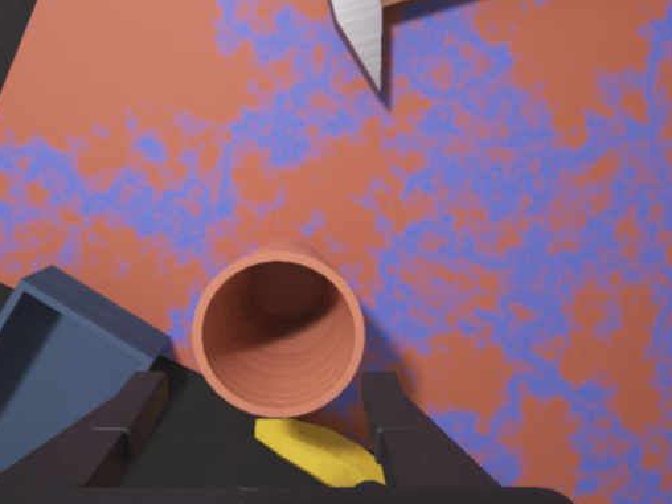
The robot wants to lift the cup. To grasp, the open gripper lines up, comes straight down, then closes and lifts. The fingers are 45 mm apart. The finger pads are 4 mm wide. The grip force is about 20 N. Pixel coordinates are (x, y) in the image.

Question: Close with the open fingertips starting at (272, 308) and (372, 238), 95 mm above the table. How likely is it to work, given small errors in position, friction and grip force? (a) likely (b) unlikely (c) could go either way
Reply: c
